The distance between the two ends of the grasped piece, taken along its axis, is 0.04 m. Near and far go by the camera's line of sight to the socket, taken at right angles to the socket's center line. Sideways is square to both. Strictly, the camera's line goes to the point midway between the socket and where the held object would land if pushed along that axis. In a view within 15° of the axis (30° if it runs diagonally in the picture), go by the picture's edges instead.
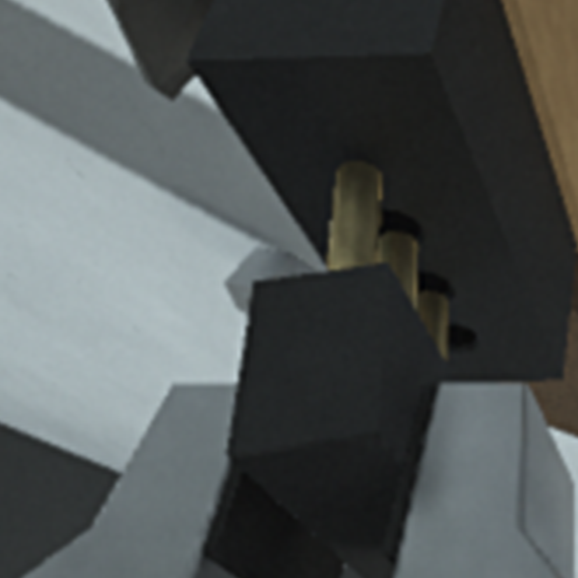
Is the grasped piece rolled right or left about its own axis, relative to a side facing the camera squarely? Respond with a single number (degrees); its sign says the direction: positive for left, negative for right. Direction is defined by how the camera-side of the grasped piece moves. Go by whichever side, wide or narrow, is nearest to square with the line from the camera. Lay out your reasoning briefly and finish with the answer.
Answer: Across its leading end, its midline runs from [380, 247] to [415, 242]
Square to the camera, that would run from [379, 242] to [416, 246]
So it's rolled about 22° left
Answer: 22
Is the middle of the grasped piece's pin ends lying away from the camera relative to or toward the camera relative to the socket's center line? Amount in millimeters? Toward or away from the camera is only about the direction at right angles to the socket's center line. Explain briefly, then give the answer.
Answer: Leading end at [397, 244], socket at [425, 288]
Gap along the axis ≈ 1.6 mm
Pushed straight in, it lands at [400, 235]
Its miss has a component of 45.9 px toward the camera
Scale that way ≈ 4.55 px/mm
Offset = 45.9 / 4.55 = 10.1 mm
Answer: Toward, 10.1 mm
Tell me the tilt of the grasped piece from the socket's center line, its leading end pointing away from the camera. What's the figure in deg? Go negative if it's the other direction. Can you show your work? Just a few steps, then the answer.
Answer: If it were straight, the grasped piece would be seen about 52° from end-on
It's seen about 48° from end-on
Its rear end leans 52 - 48 = 4° toward the camera, so its leading end points away from the camera
Answer: 4
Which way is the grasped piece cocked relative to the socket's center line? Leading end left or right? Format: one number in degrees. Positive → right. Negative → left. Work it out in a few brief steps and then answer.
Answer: Leading end at [397, 244]
30 mm back along its center line: [386, 448]
If it were straight, that would be at [348, 453]
The difference has a component of 36.5 px right
At about 9.92 px/mm, that's 36.5 / 9.92 = 3.7 mm
Its rear end leans asin(3.7 / 30) = 7° that way, so its leading end points left
Answer: -7
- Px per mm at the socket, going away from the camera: 4.3
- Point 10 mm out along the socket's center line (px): [413, 348]
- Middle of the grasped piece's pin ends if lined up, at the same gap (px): [423, 297]
